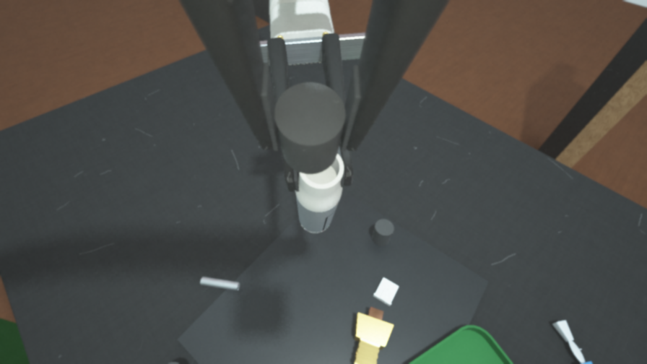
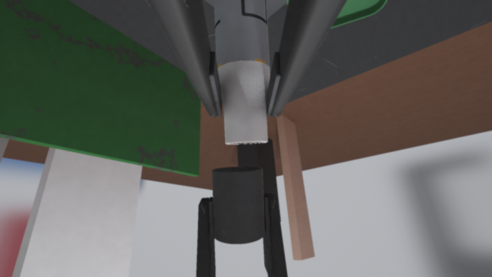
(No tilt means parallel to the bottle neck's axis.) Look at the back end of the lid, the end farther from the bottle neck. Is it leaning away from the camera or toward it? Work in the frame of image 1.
Toward it

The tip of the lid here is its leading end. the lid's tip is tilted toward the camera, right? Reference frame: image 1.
no

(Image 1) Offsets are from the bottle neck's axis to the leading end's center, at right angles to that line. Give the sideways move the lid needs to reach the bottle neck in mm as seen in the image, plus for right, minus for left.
+5.8 mm

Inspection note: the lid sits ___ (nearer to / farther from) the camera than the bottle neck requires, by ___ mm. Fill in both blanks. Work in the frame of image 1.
Farther from, 3.6 mm

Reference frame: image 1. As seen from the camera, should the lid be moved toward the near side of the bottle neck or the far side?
near
